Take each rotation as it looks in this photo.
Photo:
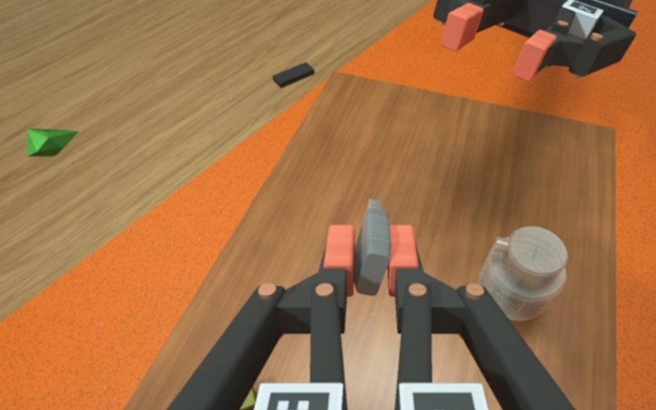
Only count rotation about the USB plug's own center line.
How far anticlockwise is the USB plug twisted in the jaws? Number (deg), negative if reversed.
-15
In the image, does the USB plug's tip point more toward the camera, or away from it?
away
